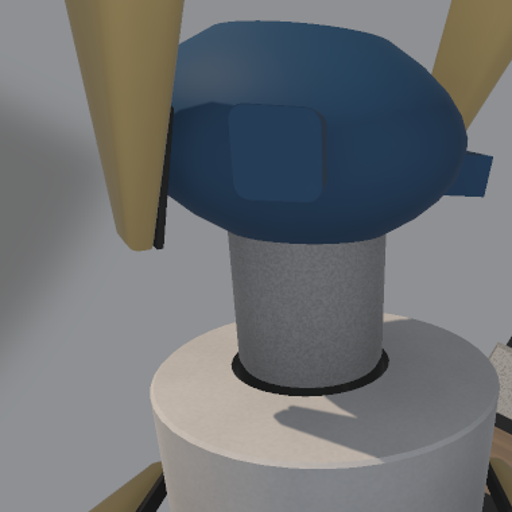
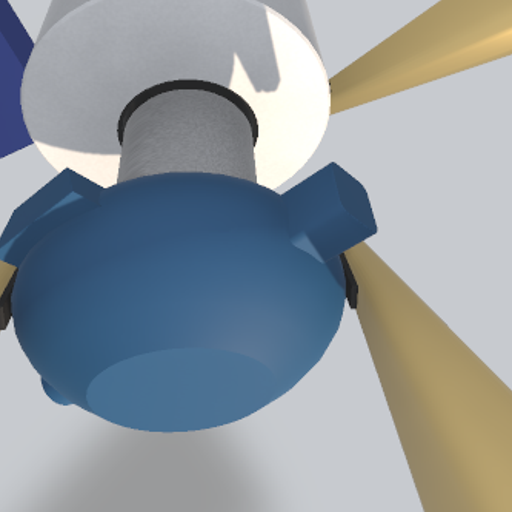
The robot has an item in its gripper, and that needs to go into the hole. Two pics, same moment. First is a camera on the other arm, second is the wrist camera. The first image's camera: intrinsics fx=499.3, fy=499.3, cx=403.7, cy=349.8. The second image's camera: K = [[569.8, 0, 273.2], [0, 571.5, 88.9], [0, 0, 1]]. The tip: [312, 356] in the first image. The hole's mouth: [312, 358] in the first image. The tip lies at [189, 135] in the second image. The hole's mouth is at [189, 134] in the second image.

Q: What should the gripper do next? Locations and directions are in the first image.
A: It's lined up and straight, so guide it straight in.
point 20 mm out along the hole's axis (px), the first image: [309, 259]
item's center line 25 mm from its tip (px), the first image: [309, 229]
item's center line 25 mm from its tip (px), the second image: [187, 229]
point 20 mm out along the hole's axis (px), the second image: [187, 206]
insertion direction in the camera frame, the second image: [-0.10, -0.63, 0.77]
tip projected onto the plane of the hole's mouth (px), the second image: [189, 134]
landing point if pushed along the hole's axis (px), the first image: [312, 358]
